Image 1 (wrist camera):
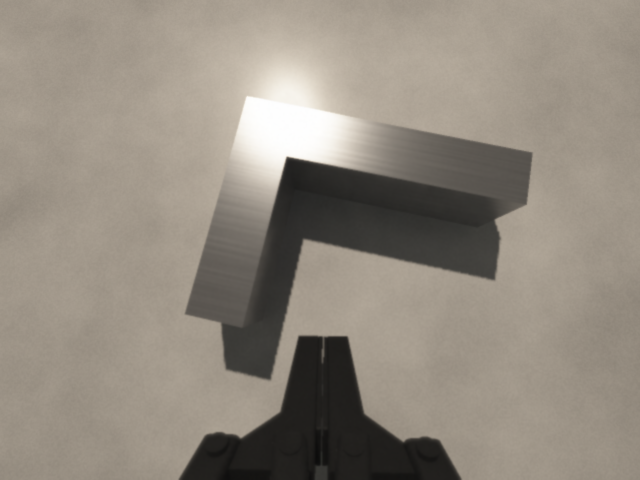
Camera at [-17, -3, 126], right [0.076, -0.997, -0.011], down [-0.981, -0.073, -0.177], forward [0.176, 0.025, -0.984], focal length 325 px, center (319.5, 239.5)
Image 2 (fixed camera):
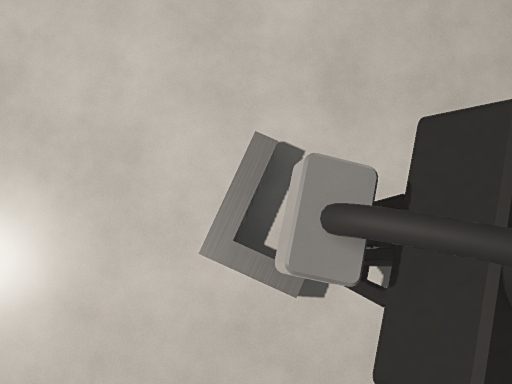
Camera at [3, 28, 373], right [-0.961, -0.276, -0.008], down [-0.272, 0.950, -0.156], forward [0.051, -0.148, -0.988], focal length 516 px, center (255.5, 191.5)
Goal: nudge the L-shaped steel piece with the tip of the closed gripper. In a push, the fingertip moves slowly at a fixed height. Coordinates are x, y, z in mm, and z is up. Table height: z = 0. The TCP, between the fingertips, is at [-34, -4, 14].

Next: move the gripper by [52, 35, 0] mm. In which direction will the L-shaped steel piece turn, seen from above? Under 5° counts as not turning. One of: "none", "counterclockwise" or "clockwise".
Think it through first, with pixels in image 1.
The push goes from [323, 351] to [237, 192].
In image 1, it goes mostly up.
The center of mass is at [329, 194].
The push's line passes left of the center of mass.
Pushing up, left of the center of mass, turns it clockwise.
Answer: clockwise
